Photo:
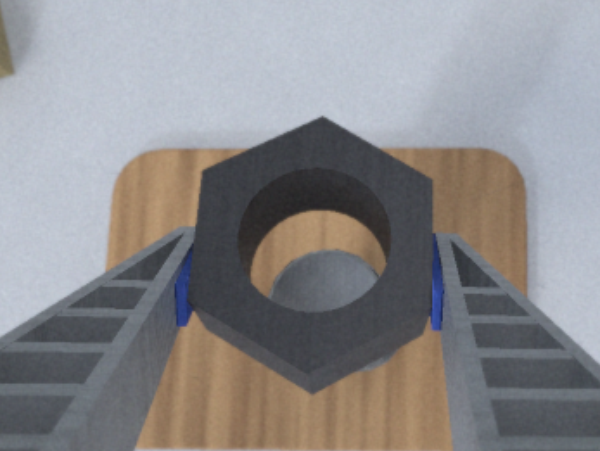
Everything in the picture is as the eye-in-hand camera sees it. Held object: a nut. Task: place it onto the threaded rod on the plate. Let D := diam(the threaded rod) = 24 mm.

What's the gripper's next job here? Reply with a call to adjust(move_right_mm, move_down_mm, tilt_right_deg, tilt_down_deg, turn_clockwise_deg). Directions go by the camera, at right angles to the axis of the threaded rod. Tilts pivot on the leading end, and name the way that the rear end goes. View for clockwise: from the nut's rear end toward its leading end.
adjust(-0.3, 5.8, -8, 10, 0)
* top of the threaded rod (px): (325, 308)
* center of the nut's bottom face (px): (319, 273)
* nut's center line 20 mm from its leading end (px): (315, 238)
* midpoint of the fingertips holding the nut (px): (320, 248)
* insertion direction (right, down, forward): [0.04, 0.20, 0.98]
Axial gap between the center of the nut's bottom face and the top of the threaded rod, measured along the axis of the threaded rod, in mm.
Can't tell exactly when looking along the axis: probably 0 to 18 mm. A look from the side would settle it.
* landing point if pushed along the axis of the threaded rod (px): (327, 278)
